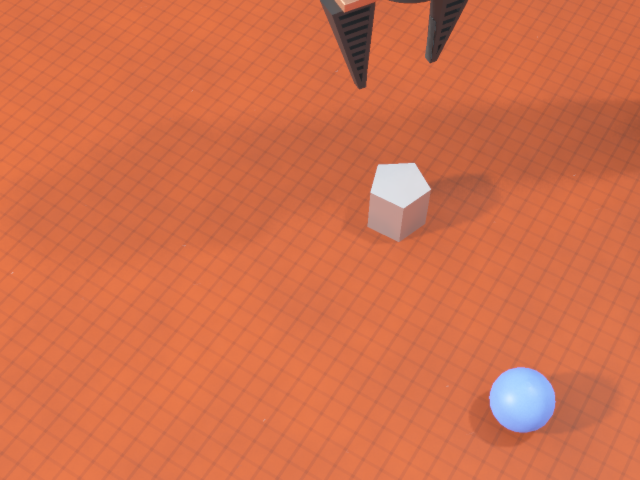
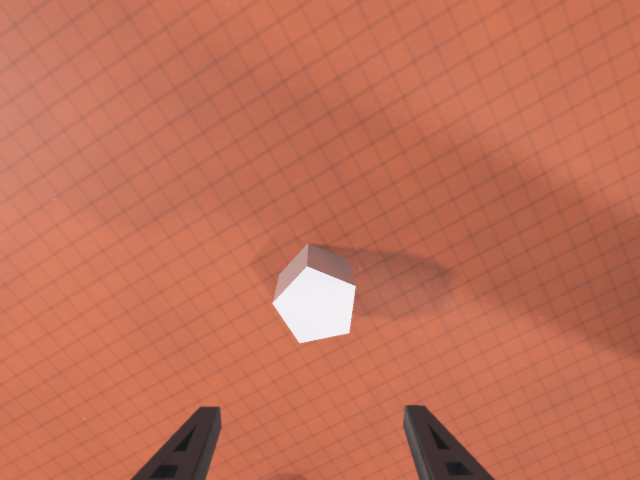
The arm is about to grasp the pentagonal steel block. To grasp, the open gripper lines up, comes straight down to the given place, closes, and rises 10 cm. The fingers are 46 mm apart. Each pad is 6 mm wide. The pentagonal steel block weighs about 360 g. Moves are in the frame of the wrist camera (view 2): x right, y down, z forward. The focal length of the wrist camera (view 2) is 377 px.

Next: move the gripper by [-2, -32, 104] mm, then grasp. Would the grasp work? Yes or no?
No
